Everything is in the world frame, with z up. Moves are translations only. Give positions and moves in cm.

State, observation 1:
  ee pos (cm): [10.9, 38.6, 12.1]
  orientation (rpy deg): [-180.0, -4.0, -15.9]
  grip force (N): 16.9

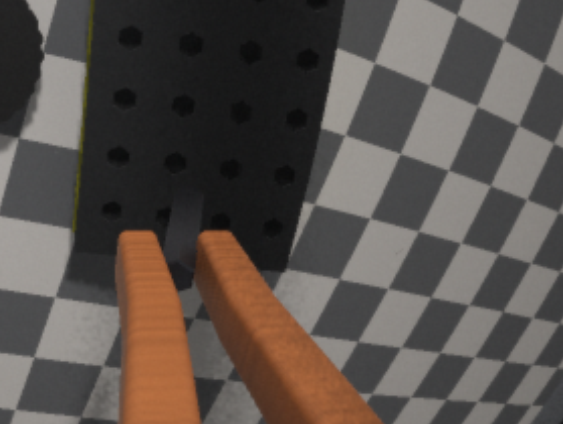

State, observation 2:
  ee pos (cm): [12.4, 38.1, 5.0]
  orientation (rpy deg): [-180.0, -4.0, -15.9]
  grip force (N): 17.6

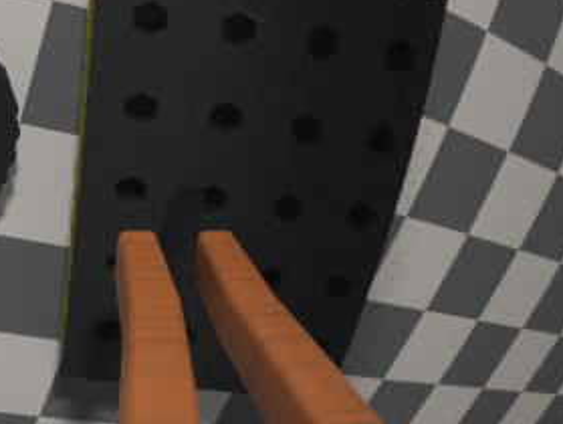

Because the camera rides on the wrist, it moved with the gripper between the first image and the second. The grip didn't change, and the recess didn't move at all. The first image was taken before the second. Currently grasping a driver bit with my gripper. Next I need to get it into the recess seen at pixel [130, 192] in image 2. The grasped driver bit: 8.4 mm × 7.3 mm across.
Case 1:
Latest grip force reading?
17.6 N
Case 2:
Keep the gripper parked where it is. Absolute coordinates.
[12.4, 38.1, 5.0]
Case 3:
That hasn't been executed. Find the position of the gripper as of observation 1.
[10.9, 38.6, 12.1]
